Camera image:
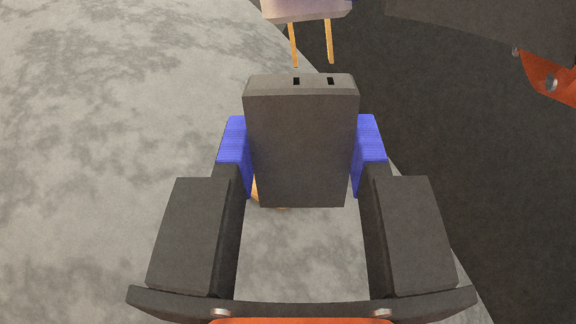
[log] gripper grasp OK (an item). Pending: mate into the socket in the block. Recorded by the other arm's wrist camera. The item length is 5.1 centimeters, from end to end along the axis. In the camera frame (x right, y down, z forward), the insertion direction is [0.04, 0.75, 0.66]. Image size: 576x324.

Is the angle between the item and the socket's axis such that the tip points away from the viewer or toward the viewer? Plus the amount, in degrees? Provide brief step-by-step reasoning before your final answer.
If it were straight, the item would be seen about 70° from end-on
It's seen about 72° from end-on
Its back end leans 72 - 70 = 2° away from the viewer, so its tip points toward the viewer
Final answer: 2° toward
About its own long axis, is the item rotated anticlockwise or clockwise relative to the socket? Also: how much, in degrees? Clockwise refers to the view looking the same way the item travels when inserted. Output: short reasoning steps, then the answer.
Across its tip, its midline runs from (294, 65) to (333, 61)
Matched to the socket, that would run from (294, 65) to (333, 61)
So it's rolled about 0°
Final answer: 0°
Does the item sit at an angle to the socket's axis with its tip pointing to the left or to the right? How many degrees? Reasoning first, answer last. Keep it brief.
Tip at (313, 63)
20 mm back along its center line: (306, 9)
If it were straight, that would be at (313, 9)
The difference has a component of 6.5 px to the left
At about 3.0 px/mm, that's 6.5 / 3.0 = 2.2 mm
Its back end leans asin(2.2 / 20) = 6° that way, so its tip points to the right
Final answer: 6° right
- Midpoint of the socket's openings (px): (313, 80)
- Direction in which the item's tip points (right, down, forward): [0.14, 0.77, 0.62]
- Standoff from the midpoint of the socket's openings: 6.9 mm
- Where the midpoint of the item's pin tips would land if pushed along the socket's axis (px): (313, 80)
